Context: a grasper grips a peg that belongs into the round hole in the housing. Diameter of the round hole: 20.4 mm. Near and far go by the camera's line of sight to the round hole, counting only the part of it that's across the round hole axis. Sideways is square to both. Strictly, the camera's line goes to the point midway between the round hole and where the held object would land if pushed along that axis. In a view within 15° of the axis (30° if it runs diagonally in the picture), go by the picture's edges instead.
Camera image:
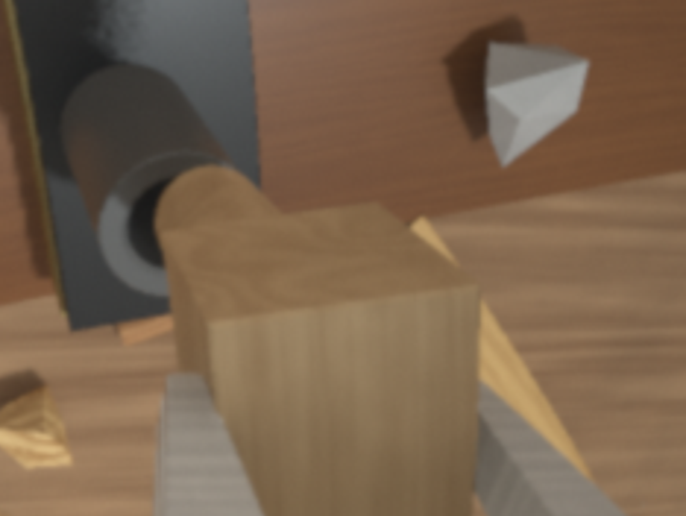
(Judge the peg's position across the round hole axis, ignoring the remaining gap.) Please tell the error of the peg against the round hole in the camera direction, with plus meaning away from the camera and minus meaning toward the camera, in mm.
-7.8 mm
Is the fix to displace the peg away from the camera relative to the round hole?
Yes
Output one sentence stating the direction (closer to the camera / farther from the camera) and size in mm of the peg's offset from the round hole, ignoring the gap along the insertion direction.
The peg is 7.8 mm closer to the camera.
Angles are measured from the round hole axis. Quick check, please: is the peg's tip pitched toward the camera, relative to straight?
No
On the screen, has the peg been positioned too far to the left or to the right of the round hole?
It has been positioned too far to the right.
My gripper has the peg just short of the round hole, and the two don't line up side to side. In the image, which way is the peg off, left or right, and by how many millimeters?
Right, 5.9 mm
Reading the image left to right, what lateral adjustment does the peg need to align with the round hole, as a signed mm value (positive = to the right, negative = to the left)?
-5.9 mm
